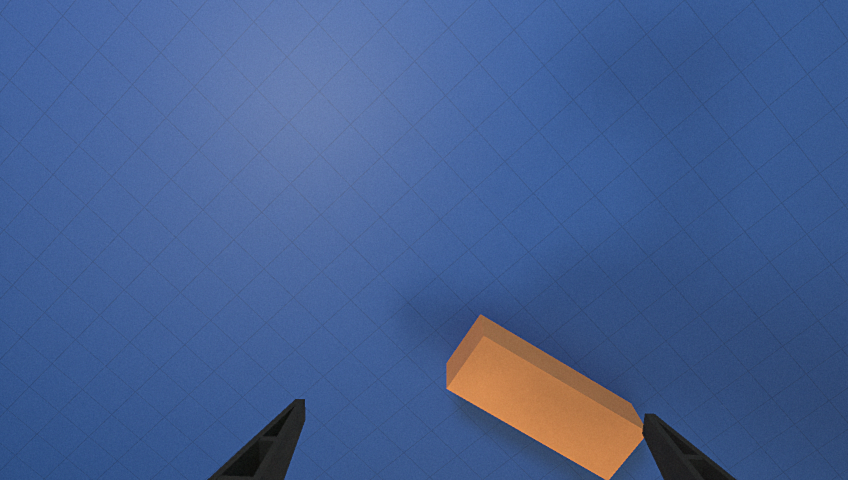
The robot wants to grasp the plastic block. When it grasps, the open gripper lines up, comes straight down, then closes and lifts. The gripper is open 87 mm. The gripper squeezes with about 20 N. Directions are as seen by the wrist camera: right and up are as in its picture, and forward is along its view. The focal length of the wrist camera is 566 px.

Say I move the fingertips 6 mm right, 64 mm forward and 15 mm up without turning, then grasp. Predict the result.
It slips out as the fingers close.

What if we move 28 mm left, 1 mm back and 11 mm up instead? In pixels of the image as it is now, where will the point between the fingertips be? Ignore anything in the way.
(363, 374)

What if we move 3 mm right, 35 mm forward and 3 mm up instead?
(474, 374)

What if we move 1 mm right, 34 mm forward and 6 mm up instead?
(468, 365)

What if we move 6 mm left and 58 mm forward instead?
(443, 366)

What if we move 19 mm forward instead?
(467, 396)

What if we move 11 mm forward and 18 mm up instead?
(469, 339)
